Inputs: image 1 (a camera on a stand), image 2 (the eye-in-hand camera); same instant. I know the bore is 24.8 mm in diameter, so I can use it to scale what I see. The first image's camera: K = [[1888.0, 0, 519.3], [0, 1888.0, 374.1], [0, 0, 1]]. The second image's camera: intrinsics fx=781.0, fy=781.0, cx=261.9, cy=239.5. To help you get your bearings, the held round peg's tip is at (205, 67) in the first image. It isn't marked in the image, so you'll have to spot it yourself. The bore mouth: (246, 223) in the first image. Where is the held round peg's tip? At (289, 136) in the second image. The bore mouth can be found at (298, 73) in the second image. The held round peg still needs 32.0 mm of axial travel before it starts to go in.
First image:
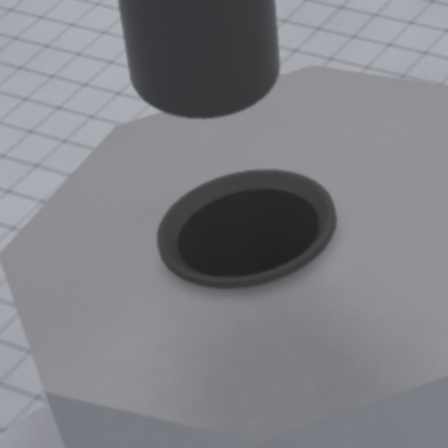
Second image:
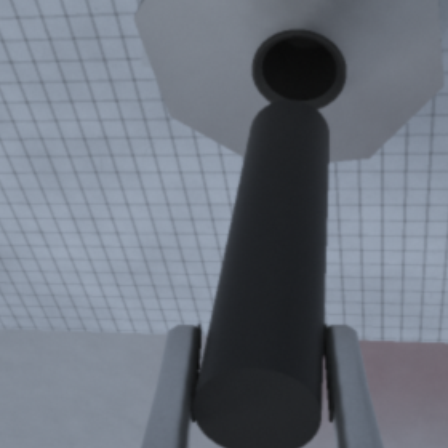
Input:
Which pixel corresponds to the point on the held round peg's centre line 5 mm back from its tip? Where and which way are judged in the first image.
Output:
(202, 43)

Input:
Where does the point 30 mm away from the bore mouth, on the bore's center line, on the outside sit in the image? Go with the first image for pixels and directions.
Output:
(209, 77)

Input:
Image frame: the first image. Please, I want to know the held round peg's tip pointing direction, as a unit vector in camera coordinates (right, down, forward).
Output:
[-0.04, 0.63, 0.77]

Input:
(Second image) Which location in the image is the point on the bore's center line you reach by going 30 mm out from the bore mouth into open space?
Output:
(289, 131)

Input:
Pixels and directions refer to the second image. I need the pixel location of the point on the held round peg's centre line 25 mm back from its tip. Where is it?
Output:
(284, 179)

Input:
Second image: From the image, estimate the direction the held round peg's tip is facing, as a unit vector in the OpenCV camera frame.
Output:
[0.08, -0.58, 0.81]

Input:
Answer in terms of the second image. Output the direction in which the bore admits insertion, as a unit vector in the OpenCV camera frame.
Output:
[0.12, -0.72, 0.68]

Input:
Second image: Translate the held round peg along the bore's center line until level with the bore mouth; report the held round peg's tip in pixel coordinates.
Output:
(299, 74)

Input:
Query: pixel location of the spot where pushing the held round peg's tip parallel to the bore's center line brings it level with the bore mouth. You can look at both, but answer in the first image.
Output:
(244, 223)

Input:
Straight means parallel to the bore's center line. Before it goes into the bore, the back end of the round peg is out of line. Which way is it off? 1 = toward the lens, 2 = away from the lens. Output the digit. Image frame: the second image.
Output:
1

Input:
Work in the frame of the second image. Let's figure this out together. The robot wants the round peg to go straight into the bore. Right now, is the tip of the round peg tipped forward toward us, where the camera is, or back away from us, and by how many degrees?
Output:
Back away from us, 11 degrees.

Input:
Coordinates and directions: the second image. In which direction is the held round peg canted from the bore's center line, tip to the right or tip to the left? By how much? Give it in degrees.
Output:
1° left

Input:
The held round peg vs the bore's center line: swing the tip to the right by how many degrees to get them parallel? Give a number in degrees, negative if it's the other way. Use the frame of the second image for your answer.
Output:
1

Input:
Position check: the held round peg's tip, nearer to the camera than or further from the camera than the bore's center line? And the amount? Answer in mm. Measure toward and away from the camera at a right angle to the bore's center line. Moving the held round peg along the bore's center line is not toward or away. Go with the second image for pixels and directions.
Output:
0.3 mm further

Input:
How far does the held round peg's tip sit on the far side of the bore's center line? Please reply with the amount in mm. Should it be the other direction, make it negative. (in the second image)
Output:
0.3
